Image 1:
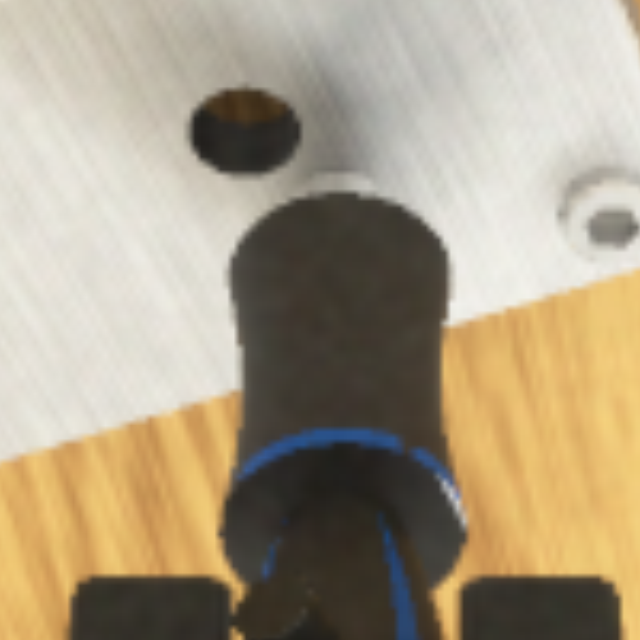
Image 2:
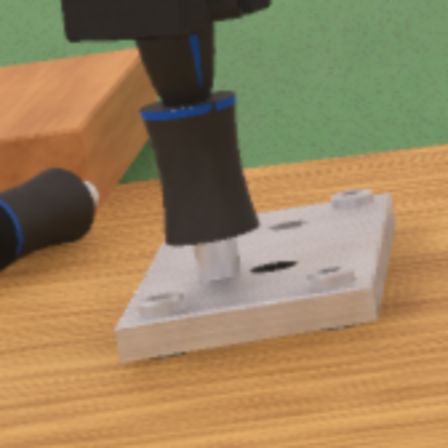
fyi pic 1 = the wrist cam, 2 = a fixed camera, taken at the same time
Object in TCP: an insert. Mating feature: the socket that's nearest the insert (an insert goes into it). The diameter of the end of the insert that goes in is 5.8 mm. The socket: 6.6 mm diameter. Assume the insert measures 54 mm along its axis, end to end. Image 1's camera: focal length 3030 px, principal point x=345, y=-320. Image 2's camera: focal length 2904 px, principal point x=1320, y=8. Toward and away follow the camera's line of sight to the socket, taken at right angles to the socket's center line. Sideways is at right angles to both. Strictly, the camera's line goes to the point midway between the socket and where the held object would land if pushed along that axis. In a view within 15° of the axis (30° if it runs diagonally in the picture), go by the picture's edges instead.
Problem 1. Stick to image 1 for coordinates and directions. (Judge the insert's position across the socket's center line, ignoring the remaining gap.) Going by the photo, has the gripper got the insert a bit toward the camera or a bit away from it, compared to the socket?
A bit away from the camera, 5 mm.
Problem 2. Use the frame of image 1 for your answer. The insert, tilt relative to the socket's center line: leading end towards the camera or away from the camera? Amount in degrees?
Towards, 1 degree
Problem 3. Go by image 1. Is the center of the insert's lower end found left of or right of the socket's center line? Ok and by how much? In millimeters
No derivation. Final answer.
Right, 6 mm
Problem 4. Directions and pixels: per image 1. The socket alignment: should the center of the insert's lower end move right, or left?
Left
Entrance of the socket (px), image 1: x=244, y=132
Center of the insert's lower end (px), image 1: x=339, y=207
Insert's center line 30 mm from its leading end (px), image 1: x=343, y=604
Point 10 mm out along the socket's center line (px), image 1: x=239, y=247
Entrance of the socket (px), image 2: x=273, y=267
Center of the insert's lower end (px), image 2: x=220, y=275
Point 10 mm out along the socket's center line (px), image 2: x=262, y=199
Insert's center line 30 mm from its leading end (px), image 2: x=181, y=68
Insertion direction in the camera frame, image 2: [0.11, 0.98, 0.16]
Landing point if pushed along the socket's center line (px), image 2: x=221, y=279
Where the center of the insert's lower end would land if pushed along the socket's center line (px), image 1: x=339, y=200
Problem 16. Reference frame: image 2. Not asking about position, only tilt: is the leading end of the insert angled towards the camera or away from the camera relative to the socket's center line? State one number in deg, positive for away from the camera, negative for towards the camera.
0
